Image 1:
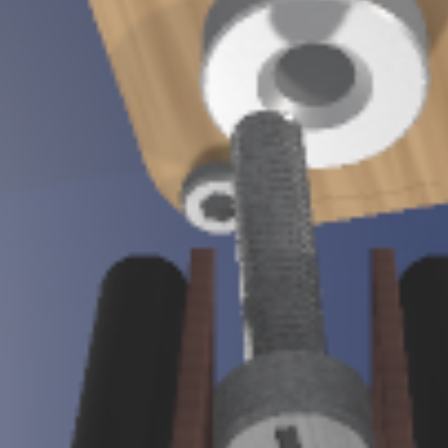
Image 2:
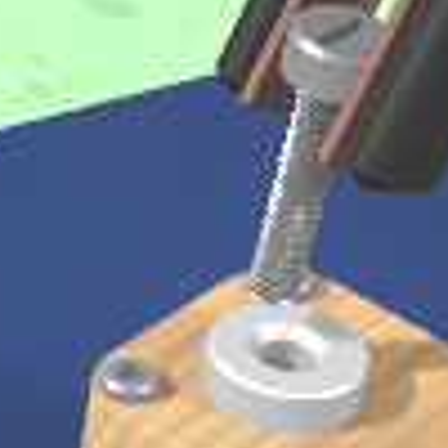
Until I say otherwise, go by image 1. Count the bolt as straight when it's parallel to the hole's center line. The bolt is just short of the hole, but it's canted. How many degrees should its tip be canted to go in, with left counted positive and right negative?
-4°
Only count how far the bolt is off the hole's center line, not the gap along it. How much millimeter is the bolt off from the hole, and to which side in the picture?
3.8 mm to the left
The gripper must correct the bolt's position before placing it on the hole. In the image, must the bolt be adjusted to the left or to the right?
To the right
